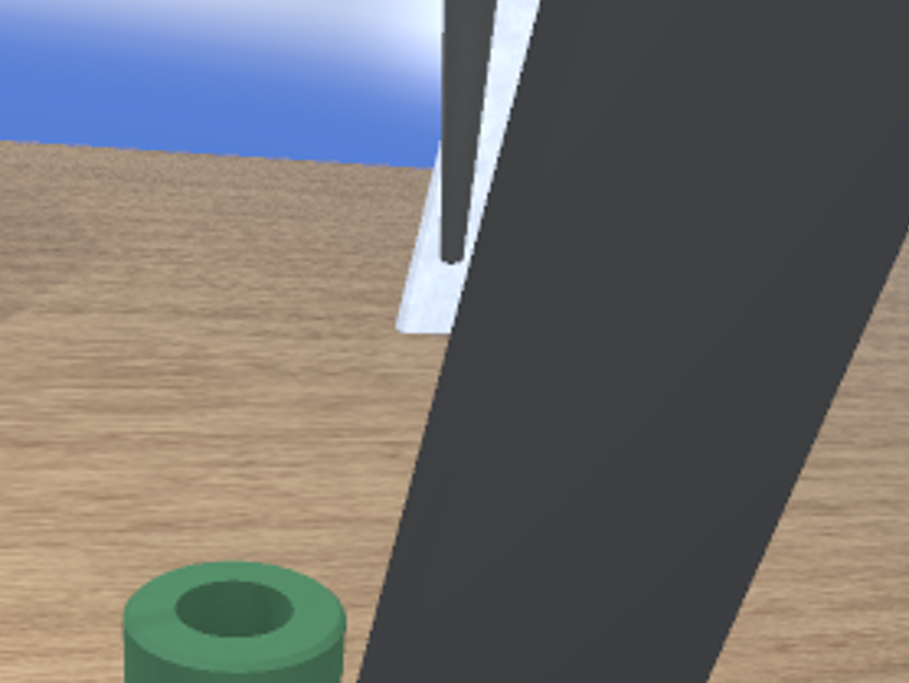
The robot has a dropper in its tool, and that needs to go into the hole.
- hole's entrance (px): (234, 608)
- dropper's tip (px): (451, 258)
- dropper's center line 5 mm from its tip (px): (458, 160)
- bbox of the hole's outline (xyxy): [175, 580, 293, 637]
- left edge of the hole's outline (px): (175, 604)
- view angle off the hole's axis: 61°
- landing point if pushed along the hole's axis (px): (417, 576)
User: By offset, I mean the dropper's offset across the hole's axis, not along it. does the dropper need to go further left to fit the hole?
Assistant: yes
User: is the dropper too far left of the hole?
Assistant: no
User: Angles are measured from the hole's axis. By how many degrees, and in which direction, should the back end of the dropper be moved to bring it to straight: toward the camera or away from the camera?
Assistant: 10°, away from the camera
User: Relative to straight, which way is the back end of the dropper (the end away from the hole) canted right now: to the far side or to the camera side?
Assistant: Camera side
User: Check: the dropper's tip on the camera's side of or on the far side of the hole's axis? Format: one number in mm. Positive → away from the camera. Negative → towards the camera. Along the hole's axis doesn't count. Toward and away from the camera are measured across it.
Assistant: 5
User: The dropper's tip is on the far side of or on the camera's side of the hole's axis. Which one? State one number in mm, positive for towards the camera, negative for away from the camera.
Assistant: -5
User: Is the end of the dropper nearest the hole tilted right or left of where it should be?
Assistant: right
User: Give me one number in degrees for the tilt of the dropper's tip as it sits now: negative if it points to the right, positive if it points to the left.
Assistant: -3°
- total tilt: 11°
